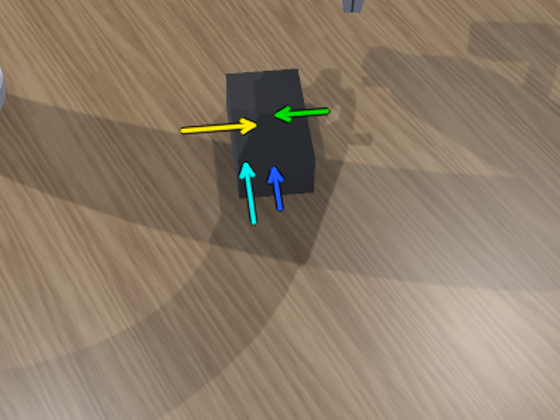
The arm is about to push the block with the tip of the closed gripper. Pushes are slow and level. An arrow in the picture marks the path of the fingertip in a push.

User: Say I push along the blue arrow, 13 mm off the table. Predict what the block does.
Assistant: It slides along with almost no turn.
